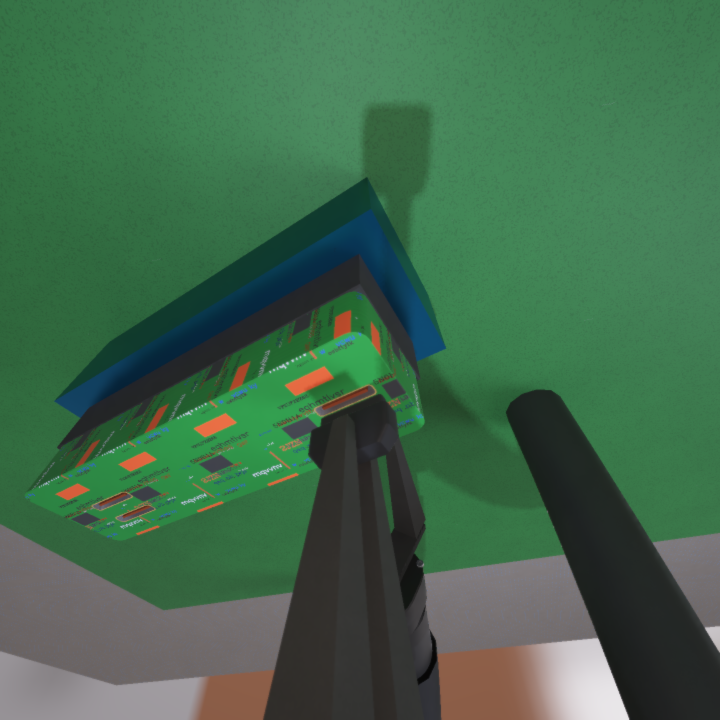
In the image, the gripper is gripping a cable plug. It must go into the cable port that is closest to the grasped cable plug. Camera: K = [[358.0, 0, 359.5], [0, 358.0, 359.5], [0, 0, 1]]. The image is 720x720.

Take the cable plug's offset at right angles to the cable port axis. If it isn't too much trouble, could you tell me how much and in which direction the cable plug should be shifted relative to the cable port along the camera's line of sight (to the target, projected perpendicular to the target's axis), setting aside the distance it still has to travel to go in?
6.4 mm away from the camera
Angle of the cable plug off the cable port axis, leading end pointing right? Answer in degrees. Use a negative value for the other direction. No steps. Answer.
0
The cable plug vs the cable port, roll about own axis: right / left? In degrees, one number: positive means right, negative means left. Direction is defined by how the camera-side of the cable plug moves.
0
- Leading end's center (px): (352, 409)
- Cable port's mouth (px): (344, 401)
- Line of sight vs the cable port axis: 45°
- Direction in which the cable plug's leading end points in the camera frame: [-0.01, -0.62, 0.79]
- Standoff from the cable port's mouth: 11.6 mm
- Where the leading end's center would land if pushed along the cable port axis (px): (352, 391)
